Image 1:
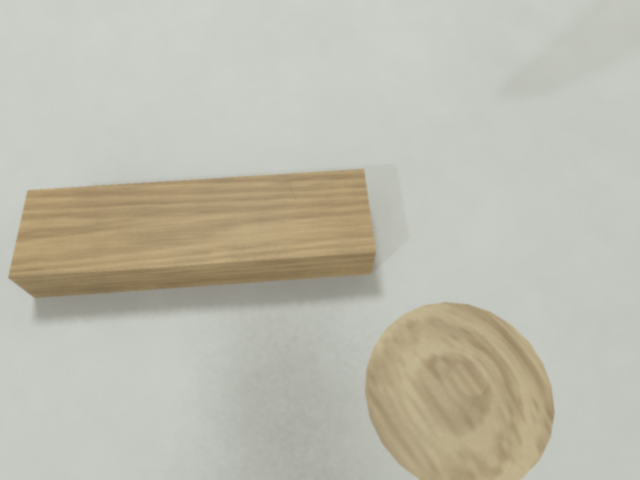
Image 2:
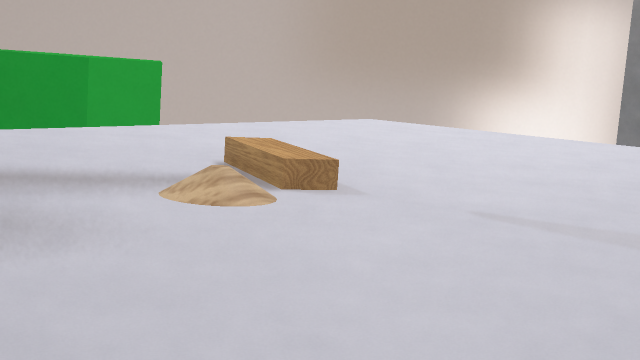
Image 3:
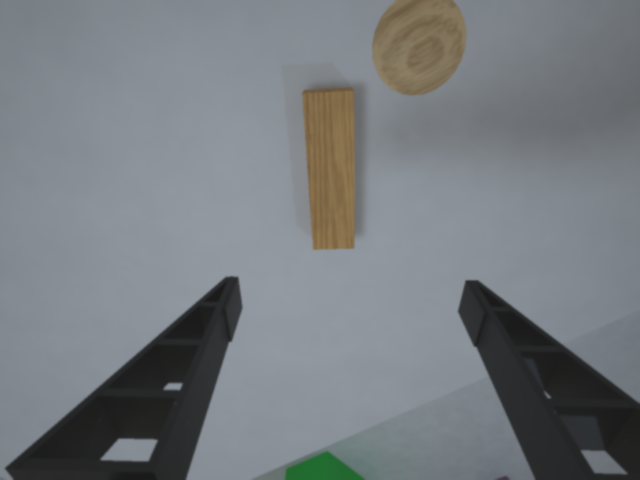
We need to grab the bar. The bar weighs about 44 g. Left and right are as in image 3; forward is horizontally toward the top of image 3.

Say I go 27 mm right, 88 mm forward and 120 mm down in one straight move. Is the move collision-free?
Yes
